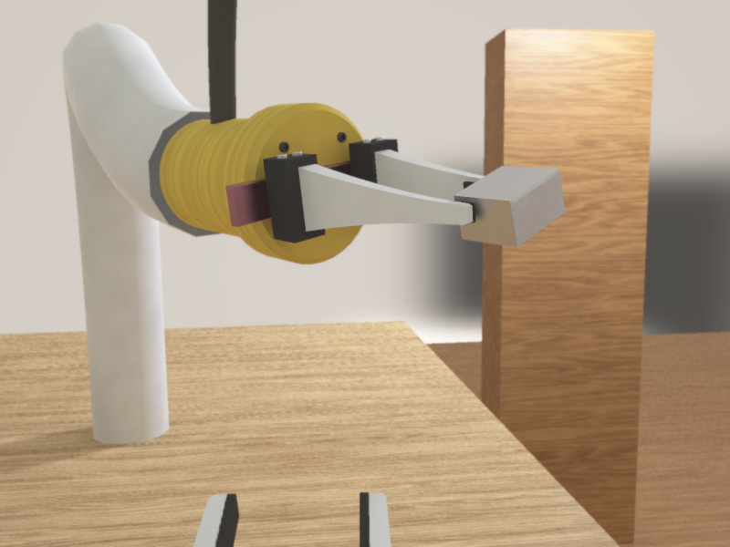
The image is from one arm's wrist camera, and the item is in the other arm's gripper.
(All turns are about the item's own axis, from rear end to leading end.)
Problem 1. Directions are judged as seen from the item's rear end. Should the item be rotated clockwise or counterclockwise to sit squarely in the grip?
Counterclockwise

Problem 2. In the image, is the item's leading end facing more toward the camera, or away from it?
Toward

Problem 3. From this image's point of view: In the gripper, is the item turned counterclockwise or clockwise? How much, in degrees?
Counterclockwise, 12°
